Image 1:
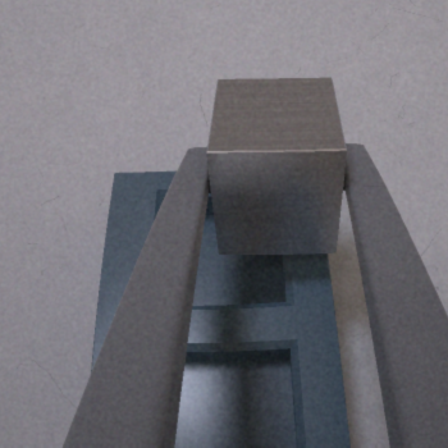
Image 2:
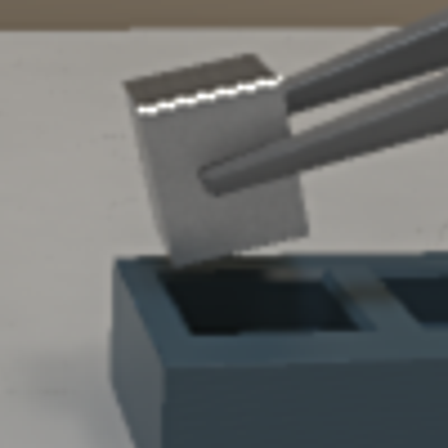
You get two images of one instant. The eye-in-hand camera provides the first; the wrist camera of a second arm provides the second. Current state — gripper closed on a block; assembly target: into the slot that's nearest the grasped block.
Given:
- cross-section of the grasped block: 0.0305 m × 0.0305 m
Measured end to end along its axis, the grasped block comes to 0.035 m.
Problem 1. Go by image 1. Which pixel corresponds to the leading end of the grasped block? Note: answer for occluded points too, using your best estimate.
[276, 213]
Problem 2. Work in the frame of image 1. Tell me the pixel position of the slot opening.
[219, 245]
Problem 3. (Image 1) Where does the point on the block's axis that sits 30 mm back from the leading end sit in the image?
[275, 128]
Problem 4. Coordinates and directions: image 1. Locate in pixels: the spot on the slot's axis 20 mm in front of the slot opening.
[212, 211]
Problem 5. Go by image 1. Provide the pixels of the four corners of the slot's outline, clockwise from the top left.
[162, 194], [278, 189], [286, 299], [155, 303]
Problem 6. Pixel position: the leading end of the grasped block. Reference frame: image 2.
[230, 231]
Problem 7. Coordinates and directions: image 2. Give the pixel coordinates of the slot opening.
[262, 299]
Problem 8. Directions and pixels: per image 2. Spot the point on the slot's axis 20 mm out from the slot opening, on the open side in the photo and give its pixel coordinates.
[267, 211]
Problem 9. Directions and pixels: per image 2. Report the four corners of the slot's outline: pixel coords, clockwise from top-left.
[163, 273], [320, 270], [367, 327], [195, 332]
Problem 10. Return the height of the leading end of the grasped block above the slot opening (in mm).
10 mm
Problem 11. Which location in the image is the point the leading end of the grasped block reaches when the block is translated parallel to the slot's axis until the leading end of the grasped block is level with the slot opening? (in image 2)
[227, 274]
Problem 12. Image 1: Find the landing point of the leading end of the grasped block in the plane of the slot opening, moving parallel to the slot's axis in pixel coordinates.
[276, 230]
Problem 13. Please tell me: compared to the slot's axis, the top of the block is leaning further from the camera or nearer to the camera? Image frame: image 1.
further
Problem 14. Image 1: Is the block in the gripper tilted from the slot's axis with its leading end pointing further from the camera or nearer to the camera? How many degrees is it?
nearer, 14°
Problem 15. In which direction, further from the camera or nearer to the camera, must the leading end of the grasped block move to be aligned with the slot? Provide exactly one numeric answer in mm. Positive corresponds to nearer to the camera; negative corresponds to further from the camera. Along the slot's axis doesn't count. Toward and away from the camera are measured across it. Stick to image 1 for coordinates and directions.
3
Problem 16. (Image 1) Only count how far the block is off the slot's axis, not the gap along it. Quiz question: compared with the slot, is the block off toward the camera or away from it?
Away from it
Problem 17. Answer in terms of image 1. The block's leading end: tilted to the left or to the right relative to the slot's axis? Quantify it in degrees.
left, 2°
